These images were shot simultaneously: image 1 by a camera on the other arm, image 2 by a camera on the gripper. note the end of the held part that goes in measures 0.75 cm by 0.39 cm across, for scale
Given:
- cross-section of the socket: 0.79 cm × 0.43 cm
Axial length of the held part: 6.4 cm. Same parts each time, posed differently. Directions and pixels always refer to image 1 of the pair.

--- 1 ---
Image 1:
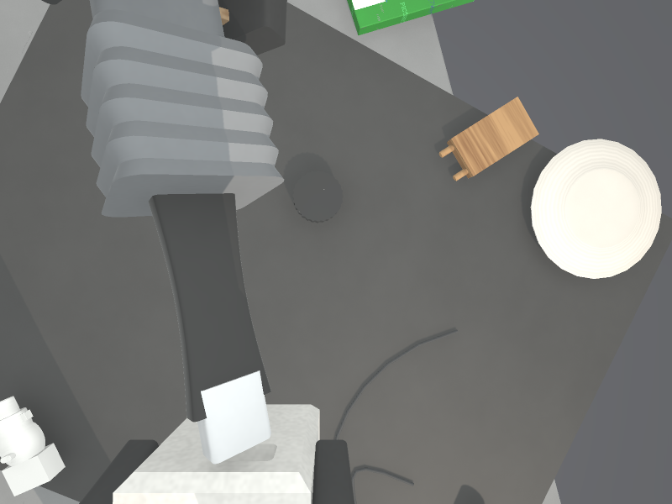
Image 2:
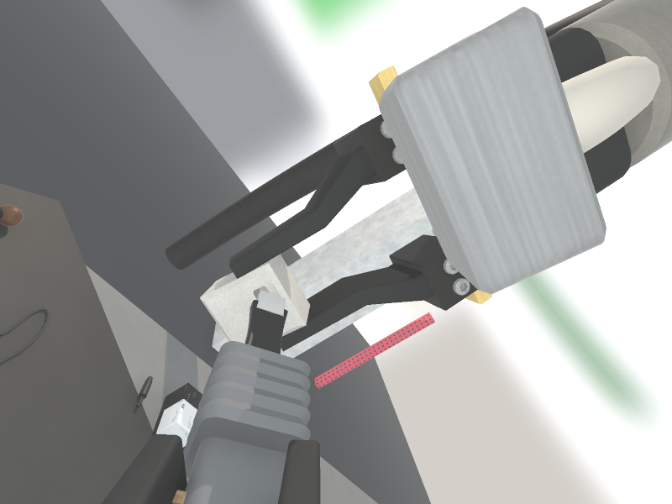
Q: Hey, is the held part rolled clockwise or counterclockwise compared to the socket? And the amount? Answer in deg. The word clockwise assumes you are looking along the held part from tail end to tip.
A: Counterclockwise, 38°

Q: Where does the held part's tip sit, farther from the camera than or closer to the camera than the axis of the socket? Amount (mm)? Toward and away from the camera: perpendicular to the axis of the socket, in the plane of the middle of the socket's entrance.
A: Closer, 2.0 mm
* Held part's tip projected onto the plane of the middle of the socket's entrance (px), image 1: (238, 461)

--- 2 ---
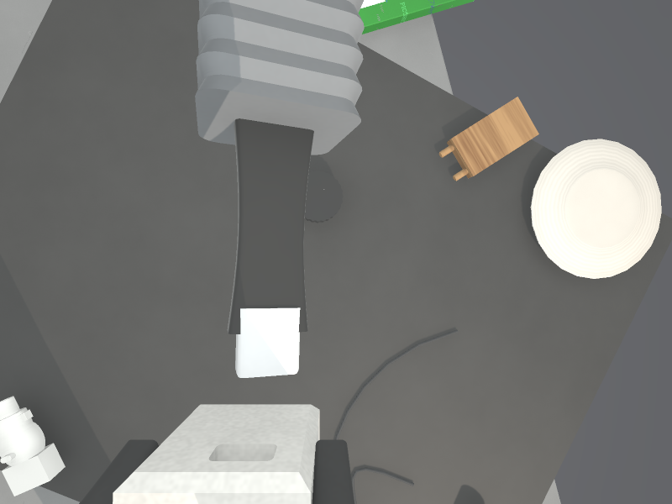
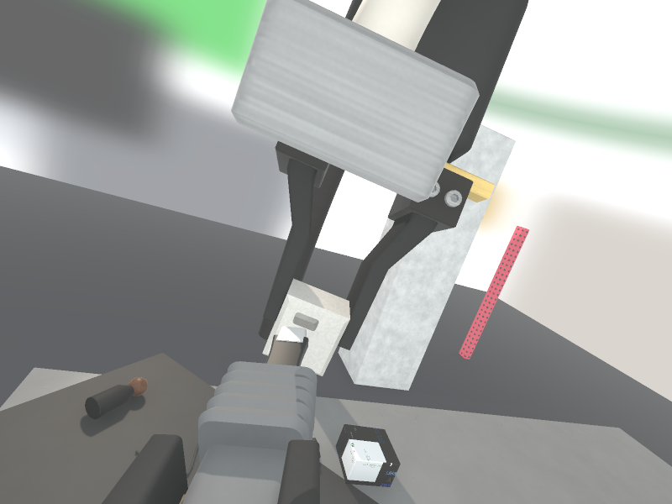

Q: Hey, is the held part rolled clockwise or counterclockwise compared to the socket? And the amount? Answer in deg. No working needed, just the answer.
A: Counterclockwise, 19°

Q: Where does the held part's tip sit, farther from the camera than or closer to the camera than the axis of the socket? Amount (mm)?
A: Closer, 0.9 mm
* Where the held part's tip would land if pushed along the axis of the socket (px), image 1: (266, 453)

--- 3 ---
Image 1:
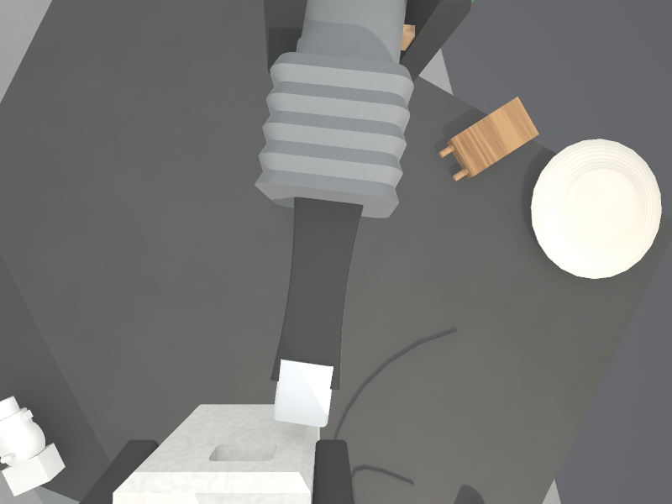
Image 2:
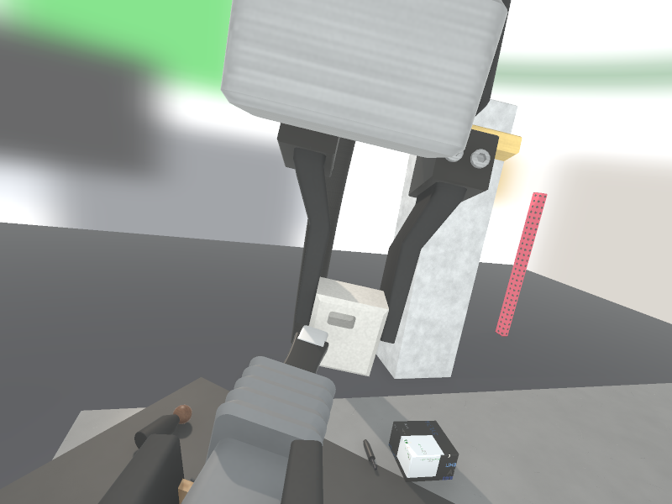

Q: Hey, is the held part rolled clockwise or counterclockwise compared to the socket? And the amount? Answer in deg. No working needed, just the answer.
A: Clockwise, 3°

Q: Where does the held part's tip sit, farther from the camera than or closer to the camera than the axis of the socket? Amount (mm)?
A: Farther, 3.9 mm
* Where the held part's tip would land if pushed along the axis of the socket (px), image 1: (300, 433)

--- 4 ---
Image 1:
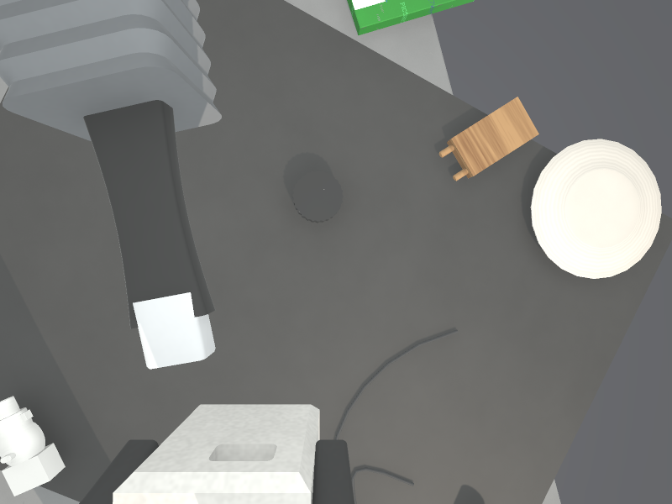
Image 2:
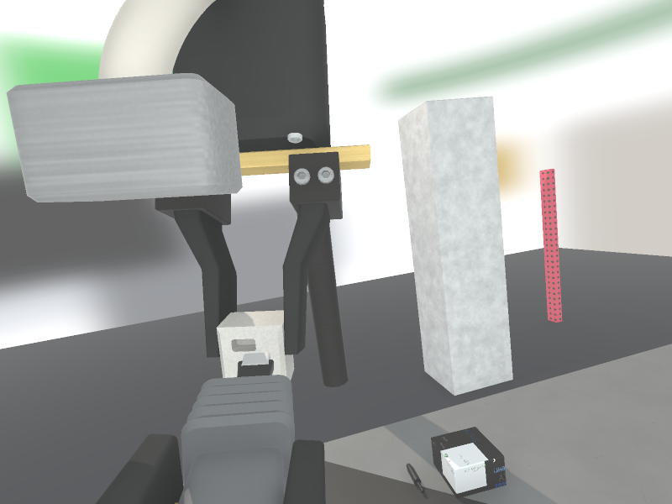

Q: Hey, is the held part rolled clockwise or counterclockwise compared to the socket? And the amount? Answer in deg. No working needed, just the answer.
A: Clockwise, 4°
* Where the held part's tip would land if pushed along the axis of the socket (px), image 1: (181, 455)
